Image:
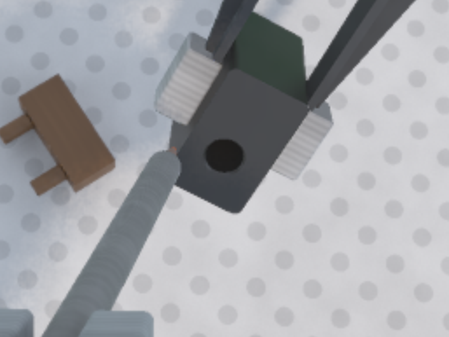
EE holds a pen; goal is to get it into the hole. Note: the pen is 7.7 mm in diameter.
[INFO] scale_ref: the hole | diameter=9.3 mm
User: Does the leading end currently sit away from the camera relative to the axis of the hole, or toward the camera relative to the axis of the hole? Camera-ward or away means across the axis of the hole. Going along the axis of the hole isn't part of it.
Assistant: Toward

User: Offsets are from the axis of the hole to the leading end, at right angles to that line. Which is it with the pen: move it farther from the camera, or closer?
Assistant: Move it farther from the camera, 3.2 mm.

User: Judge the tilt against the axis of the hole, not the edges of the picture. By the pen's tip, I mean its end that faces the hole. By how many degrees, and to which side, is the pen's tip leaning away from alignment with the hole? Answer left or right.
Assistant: 6 degrees, right

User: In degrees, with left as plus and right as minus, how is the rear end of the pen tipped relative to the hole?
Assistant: +6°

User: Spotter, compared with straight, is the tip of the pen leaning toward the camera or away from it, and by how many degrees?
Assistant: Away from the camera, 12°

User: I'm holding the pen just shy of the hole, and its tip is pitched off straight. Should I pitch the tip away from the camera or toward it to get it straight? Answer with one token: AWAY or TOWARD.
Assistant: TOWARD

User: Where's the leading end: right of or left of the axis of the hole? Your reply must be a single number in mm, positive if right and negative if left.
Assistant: -12.1

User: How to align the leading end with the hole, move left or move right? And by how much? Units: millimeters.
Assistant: 12.1 mm right
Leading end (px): (174, 148)
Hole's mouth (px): (224, 157)
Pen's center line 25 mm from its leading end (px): (156, 180)
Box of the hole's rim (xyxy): [205, 140, 243, 173]
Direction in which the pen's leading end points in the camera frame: [0.15, -0.28, 0.95]
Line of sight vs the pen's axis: 19°
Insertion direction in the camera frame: [0.05, -0.48, 0.87]
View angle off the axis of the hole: 30°
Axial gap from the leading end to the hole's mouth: 3.6 mm
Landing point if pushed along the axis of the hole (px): (175, 141)
